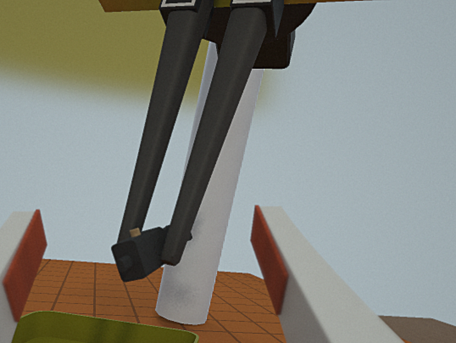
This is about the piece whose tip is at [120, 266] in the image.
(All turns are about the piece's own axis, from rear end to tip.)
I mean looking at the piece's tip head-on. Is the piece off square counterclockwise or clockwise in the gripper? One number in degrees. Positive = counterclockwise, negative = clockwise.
23
